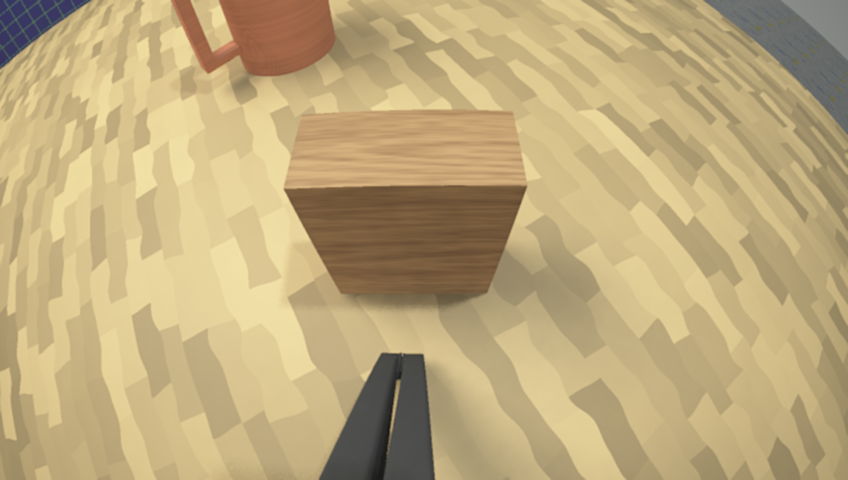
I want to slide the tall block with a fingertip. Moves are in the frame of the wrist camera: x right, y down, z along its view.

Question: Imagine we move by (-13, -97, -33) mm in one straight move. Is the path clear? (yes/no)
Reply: no
